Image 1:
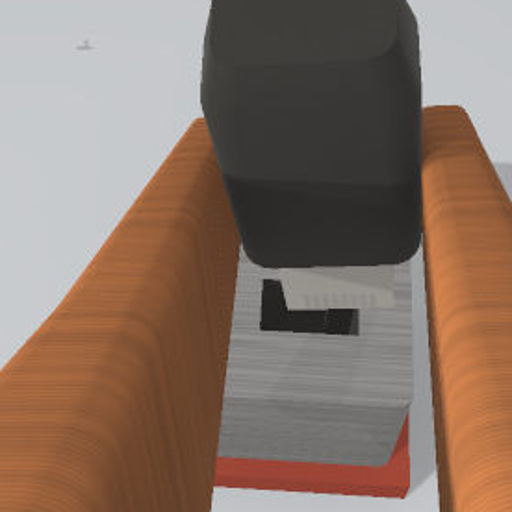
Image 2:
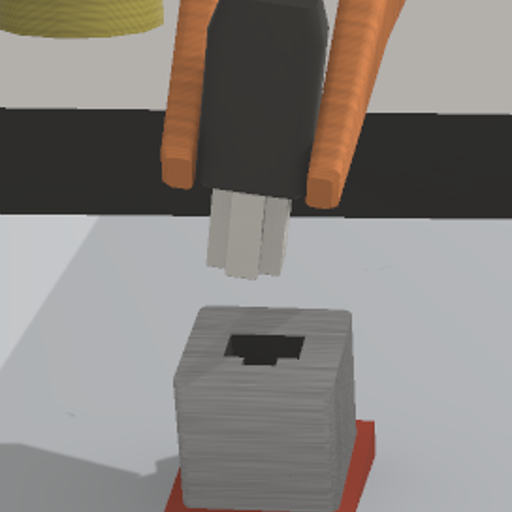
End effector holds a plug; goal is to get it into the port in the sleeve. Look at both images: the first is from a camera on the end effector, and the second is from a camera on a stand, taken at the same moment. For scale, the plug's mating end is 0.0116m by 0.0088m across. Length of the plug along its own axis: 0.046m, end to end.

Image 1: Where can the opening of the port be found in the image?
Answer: (309, 307)
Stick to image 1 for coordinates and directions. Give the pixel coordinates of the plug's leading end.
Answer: (340, 282)
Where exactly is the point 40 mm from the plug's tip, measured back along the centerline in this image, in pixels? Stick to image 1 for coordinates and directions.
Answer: (309, 64)
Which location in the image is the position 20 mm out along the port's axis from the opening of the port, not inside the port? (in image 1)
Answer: (319, 227)
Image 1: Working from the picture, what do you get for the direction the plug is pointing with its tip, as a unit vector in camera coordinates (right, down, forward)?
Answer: [0.14, 0.51, 0.85]
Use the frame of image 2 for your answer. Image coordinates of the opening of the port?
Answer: (264, 346)
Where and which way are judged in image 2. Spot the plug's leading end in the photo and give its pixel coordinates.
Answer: (246, 261)
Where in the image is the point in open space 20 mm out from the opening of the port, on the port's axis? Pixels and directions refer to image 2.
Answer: (257, 235)
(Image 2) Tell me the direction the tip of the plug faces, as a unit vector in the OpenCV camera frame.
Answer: [-0.15, 0.88, 0.45]
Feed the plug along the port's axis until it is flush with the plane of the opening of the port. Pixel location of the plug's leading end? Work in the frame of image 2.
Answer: (250, 335)
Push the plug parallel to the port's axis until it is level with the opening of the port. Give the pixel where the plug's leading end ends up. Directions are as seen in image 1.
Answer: (331, 332)
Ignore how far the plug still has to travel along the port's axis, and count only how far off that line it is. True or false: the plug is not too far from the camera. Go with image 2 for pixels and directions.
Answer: False
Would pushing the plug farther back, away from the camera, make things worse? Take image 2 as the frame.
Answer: Yes
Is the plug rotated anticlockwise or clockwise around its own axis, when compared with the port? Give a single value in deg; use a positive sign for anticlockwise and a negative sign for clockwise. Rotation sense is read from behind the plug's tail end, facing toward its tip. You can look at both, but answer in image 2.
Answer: 1
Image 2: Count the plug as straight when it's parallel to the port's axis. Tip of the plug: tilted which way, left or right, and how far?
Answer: 8° to the left
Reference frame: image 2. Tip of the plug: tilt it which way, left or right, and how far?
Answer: 8° to the right
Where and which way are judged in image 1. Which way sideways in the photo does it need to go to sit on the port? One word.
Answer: left
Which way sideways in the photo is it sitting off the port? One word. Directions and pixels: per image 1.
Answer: right
